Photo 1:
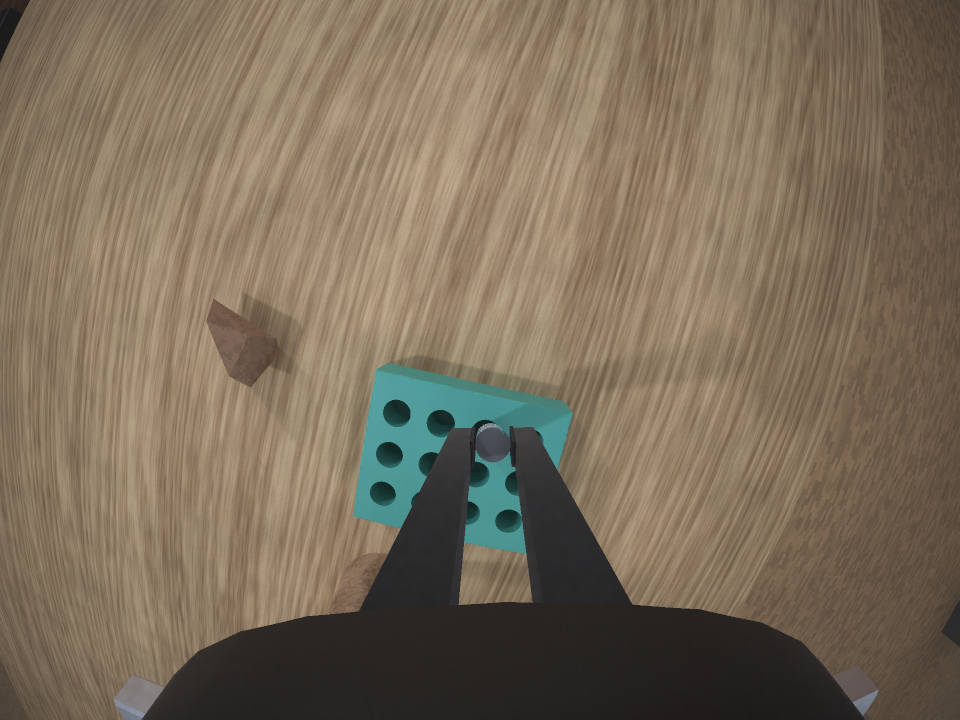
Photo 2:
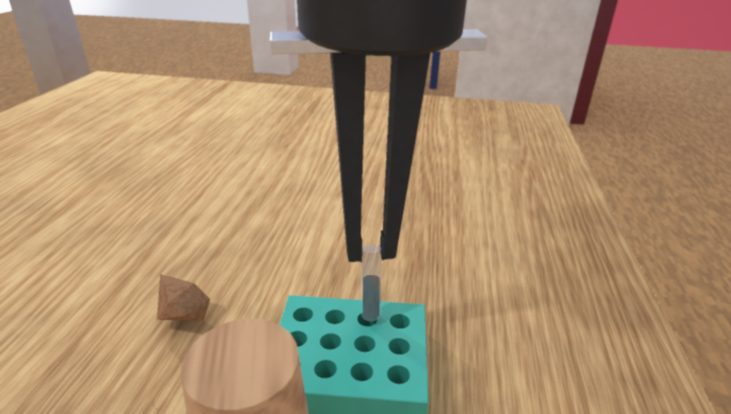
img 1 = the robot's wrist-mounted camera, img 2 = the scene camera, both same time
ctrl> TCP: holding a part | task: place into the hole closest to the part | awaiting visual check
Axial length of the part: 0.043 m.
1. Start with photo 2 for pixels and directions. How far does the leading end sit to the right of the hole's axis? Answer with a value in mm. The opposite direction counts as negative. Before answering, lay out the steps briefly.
Leading end at (371, 316), hole at (367, 319)
Gap along the axis ≈ 2.3 mm
Pushed straight in, it lands at (371, 319)
Its miss has a component of 3.7 px to the right
Scale that way ≈ 1.7 px/mm
Offset = 3.7 / 1.7 = 2.2 mm
=> 2.2

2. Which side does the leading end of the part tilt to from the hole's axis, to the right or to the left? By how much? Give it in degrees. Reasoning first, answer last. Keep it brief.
Leading end at (371, 316)
30 mm back along its center line: (371, 269)
If it were straight, that would be at (372, 276)
The difference has a component of 1.3 px to the left
At about 1.79 px/mm, that's 1.3 / 1.79 = 0.7 mm
Its back end leans asin(0.7 / 30) = 1° that way, so its leading end points to the right
=> 1° right

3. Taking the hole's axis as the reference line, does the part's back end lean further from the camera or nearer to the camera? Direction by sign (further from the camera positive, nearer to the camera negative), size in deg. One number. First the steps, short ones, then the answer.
Leading end at (371, 316)
30 mm back along its center line: (371, 269)
If it were straight, that would be at (372, 276)
The difference has a component of 7.8 px further from the camera
At about 1.15 px/mm, that's 7.8 / 1.15 = 6.8 mm
Its back end leans asin(6.8 / 30) = 13° that way, so its leading end points nearer to the camera
=> 13

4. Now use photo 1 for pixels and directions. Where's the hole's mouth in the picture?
(485, 433)

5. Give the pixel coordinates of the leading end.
(490, 436)

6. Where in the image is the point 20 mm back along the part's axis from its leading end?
(491, 439)

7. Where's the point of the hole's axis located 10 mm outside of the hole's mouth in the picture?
(485, 440)

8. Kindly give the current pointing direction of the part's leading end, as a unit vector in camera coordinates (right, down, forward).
[0.00, 0.11, 0.99]

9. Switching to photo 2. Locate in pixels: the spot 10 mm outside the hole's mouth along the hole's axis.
(367, 306)

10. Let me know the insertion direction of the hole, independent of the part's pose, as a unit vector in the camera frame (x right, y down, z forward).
[-0.02, 0.85, 0.52]

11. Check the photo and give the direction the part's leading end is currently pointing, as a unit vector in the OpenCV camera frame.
[0.00, 0.95, 0.32]

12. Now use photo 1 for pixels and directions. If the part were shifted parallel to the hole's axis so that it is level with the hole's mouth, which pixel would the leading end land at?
(490, 434)

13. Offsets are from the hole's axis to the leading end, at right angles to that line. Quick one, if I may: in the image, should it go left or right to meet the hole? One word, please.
left

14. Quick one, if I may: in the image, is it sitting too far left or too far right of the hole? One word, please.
right
